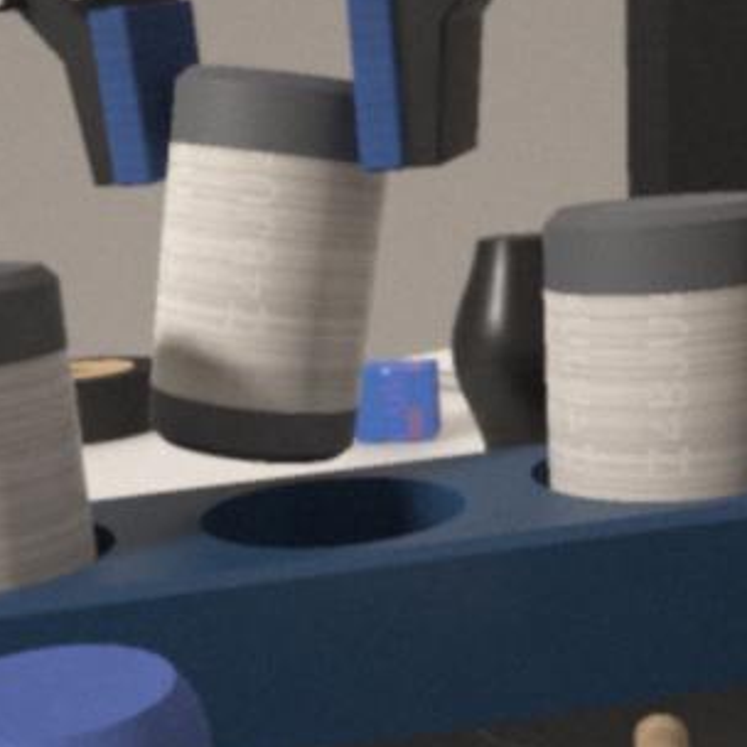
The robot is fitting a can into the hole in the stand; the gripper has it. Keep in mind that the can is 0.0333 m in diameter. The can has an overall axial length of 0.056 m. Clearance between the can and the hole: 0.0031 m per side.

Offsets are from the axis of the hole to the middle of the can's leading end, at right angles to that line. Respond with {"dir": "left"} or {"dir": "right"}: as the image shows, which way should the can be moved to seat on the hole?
{"dir": "right"}

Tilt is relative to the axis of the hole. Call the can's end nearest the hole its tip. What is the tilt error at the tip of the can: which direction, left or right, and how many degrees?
Left, 11°

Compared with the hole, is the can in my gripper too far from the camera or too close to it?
It's too far from the camera.
